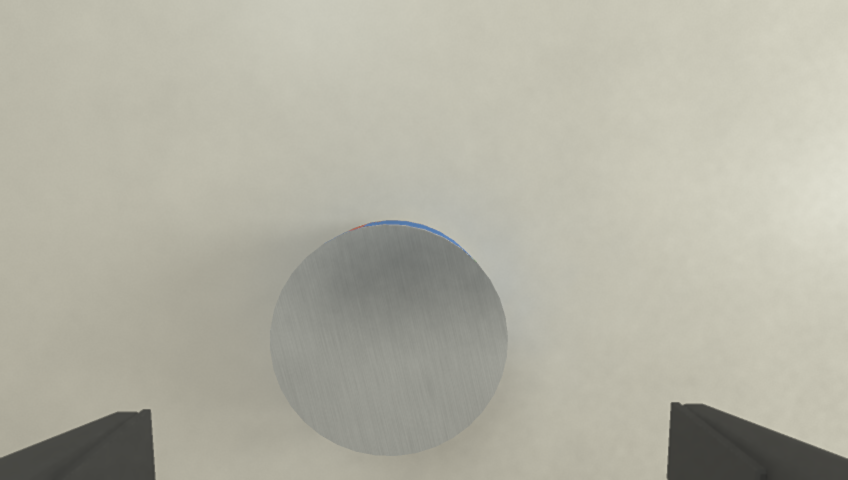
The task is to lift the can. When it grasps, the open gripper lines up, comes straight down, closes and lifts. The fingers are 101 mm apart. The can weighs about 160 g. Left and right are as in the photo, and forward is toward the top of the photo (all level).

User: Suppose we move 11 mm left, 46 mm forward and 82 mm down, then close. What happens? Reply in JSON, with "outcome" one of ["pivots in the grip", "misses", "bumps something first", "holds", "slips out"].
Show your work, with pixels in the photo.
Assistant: Open fingertips: (250, 204) and (518, 203)
Their height above the table: 22 mm
Way in: clear.
The fingers overlap it by 13 mm from their tips.
They meet a corner or a slope.
That's too steep for friction to hold.
Answer: {"outcome": "slips out"}
